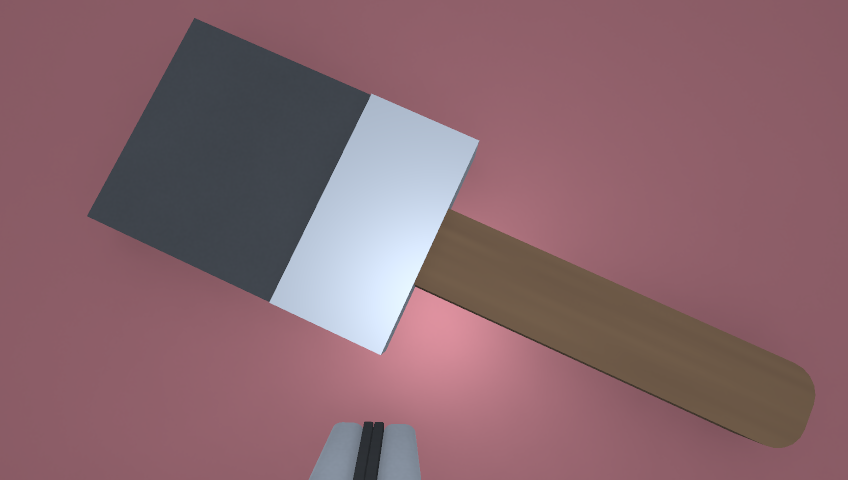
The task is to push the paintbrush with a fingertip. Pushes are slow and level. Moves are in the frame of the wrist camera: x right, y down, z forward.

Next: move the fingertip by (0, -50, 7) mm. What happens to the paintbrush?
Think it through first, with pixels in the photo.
The push goes from (374, 449) to (375, 217).
In the photo, it goes mostly up.
The center of mass is at (399, 234).
The push's line passes left of the center of mass.
Pushing up, left of the center of mass, turns it clockwise.
Answer: It slides, and turns clockwise by about 10° (seen from above).

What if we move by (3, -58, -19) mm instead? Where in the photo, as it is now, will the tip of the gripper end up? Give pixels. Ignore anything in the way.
(383, 166)
